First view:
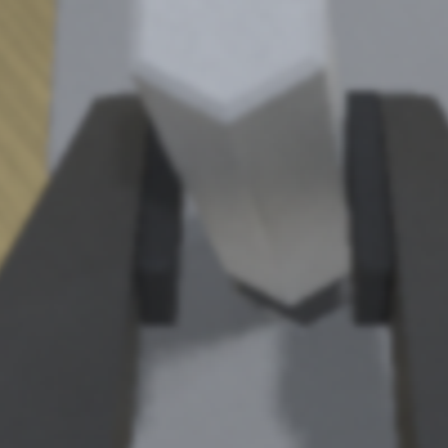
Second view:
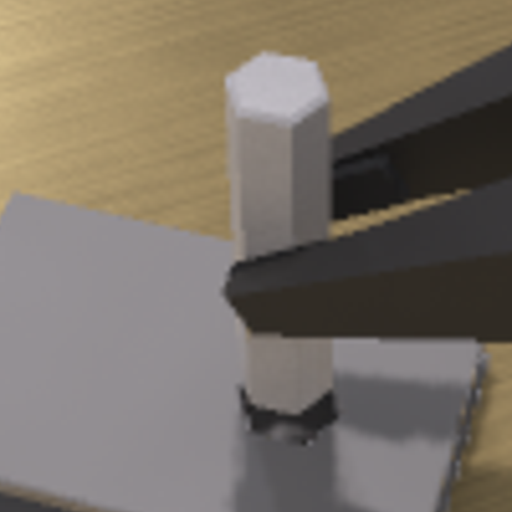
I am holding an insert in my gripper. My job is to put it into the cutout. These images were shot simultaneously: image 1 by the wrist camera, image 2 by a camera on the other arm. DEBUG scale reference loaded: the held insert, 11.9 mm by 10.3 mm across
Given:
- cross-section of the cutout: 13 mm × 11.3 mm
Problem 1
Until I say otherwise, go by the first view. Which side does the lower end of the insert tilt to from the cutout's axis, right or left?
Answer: right
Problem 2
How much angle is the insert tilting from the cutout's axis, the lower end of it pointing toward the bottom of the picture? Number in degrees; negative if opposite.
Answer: 1
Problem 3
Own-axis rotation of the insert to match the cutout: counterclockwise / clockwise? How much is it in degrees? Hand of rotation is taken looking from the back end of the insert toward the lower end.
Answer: 0°
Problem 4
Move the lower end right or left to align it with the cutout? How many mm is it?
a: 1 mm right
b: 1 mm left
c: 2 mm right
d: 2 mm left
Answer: a
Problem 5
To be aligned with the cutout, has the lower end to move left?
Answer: no
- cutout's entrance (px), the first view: [304, 253]
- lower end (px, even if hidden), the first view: [290, 237]
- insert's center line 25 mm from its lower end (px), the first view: [266, 152]
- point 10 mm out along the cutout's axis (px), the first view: [302, 228]
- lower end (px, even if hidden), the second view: [285, 380]
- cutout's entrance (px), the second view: [290, 400]
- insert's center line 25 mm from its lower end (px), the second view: [281, 244]
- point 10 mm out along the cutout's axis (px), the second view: [291, 346]
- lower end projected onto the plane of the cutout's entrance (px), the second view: [284, 405]
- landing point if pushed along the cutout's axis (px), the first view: [291, 249]
